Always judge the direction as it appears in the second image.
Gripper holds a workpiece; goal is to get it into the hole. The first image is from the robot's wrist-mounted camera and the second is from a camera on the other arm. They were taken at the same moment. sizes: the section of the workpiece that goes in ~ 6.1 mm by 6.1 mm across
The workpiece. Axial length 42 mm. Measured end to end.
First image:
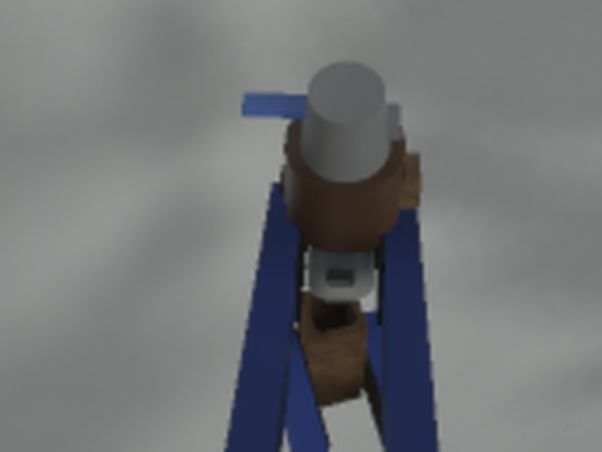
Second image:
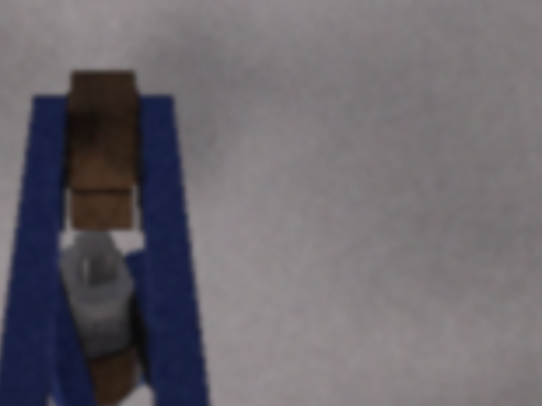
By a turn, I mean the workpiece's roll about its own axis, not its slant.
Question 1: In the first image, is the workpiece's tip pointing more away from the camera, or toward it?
Away
